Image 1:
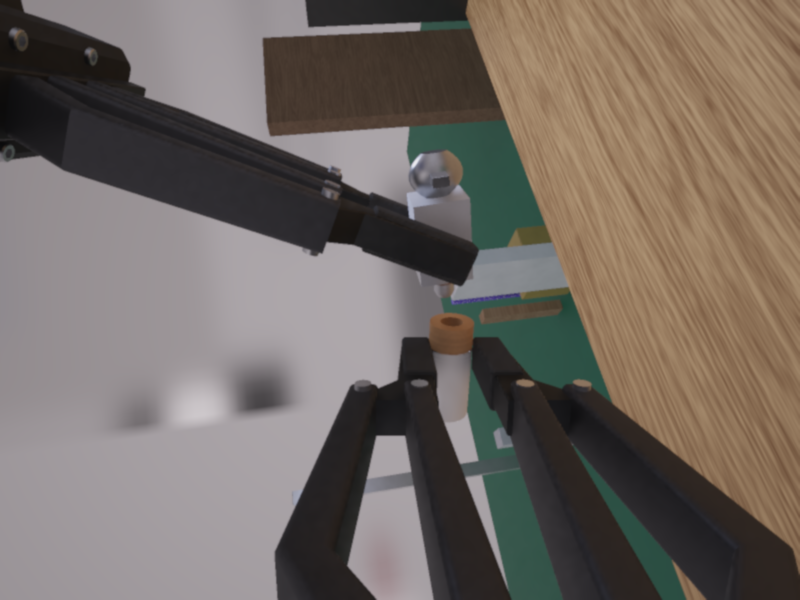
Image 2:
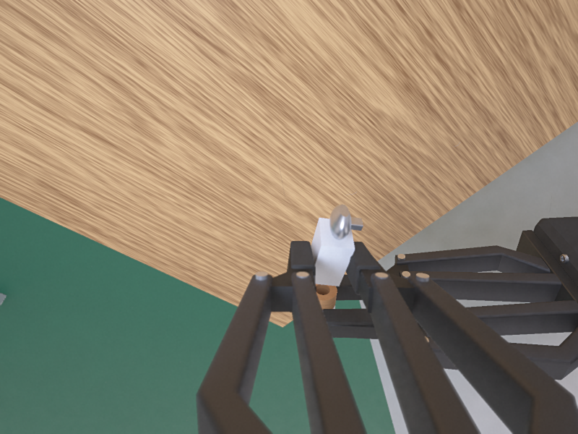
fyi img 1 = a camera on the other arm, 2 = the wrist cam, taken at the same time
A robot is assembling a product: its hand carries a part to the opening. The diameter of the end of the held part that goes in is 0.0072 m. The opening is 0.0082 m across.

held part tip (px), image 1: (444, 294)
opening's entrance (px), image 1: (451, 321)
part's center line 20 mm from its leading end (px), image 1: (440, 242)
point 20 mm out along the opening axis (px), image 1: (455, 268)
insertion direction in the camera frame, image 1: [-0.01, 0.93, 0.36]
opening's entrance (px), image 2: (322, 289)
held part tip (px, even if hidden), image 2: (319, 280)
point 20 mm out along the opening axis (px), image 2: (325, 262)
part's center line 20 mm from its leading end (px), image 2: (328, 255)
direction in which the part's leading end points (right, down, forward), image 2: [-0.14, 0.72, 0.68]
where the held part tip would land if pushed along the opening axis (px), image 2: (318, 292)
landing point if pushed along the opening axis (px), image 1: (443, 319)

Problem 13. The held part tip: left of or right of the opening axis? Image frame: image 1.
left

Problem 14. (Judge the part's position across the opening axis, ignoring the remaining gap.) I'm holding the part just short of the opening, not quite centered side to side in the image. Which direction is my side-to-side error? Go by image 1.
Leftward.

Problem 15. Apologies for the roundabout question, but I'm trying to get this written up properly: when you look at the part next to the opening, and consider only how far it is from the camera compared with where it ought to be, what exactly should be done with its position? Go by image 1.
Move it closer to the camera

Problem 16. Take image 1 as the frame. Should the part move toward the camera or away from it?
toward

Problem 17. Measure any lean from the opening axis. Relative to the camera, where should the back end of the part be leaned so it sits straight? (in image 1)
Away from the camera

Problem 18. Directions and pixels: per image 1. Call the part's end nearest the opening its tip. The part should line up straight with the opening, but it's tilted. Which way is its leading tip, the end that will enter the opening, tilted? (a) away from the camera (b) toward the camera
a

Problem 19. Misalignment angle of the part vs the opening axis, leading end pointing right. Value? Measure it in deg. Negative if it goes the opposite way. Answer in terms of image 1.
6.5

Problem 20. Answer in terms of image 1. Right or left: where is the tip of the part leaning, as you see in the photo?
right

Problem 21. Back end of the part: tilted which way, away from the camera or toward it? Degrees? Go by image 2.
Toward the camera, 7.4°

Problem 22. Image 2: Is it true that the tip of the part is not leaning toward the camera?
Yes
